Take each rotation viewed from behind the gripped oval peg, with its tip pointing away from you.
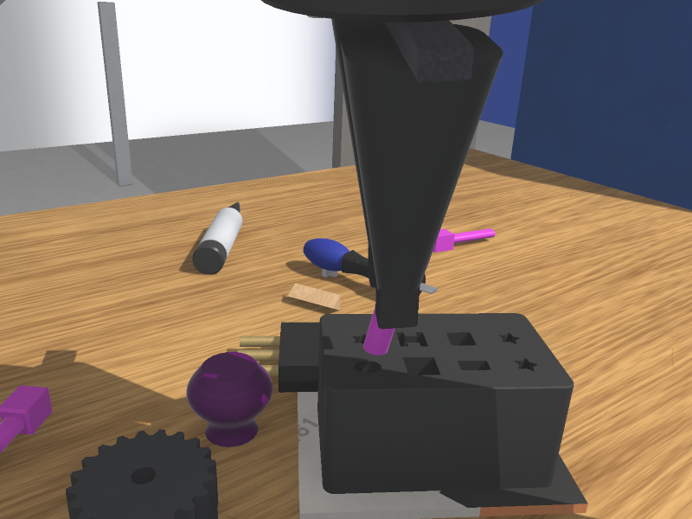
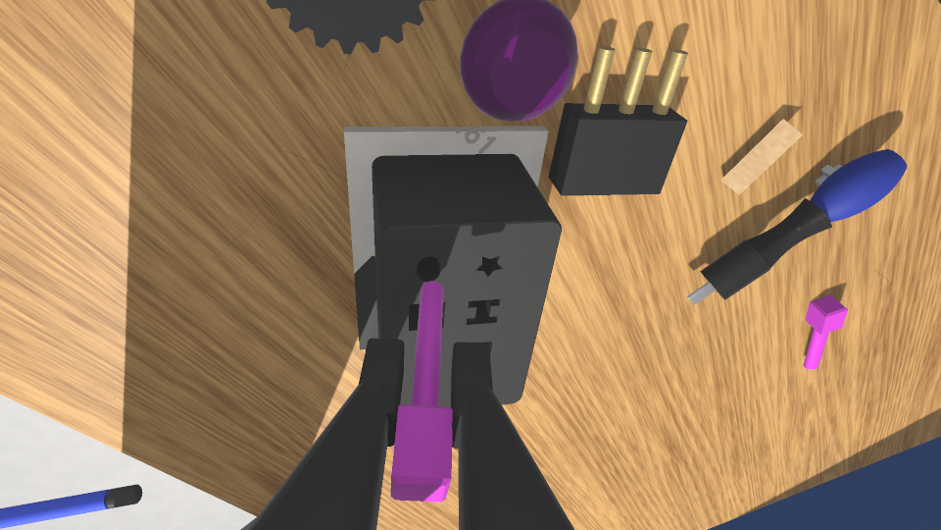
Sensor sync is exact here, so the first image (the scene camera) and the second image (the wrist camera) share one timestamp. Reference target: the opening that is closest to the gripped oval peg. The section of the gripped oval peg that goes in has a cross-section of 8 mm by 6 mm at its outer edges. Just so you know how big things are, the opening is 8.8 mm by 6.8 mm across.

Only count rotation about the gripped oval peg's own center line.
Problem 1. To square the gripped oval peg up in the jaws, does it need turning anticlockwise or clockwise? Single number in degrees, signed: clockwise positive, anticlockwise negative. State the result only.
-2.7
